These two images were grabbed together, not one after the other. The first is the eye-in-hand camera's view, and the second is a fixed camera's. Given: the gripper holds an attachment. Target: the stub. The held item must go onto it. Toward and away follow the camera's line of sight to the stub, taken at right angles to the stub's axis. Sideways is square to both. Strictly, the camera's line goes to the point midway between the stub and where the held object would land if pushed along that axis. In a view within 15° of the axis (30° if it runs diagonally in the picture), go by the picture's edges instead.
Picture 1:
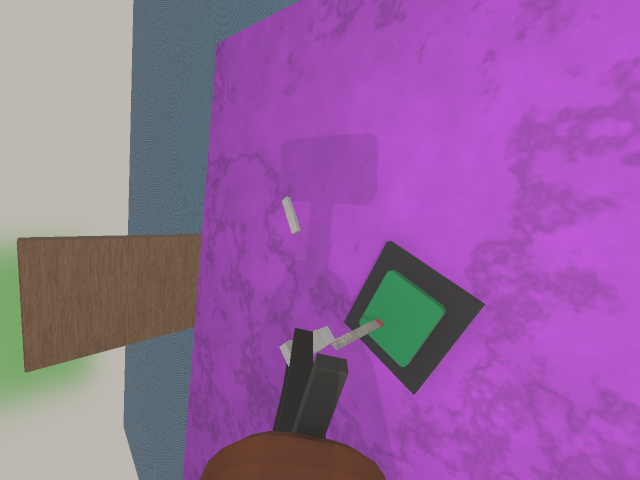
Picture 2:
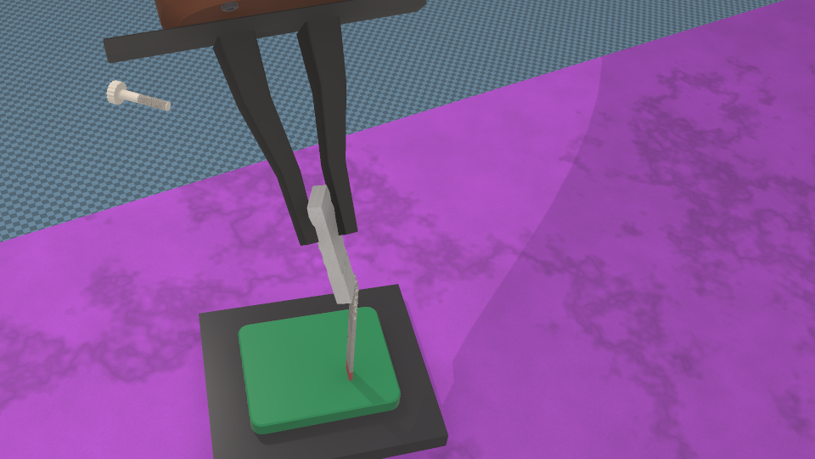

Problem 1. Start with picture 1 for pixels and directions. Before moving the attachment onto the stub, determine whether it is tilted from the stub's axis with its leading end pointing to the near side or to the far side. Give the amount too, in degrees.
far side, 14.5°
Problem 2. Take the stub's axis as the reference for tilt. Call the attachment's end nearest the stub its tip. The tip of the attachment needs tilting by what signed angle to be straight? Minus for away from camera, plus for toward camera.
+14.5°
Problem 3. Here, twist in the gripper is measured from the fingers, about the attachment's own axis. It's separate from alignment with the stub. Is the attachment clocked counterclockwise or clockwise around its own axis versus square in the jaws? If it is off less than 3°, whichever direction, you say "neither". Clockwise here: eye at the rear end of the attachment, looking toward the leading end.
clockwise
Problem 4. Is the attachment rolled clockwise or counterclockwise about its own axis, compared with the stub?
clockwise
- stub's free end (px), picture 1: [333, 345]
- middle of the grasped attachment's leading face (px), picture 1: [328, 334]
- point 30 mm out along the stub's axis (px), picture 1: [301, 362]
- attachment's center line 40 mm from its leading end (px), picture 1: [294, 351]
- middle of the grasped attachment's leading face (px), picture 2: [346, 292]
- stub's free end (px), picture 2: [354, 280]
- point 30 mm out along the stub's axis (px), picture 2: [358, 225]
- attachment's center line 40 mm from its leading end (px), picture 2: [321, 212]
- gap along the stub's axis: 1.3 mm
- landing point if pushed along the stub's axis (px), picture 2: [346, 295]
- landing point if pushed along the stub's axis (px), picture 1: [330, 334]
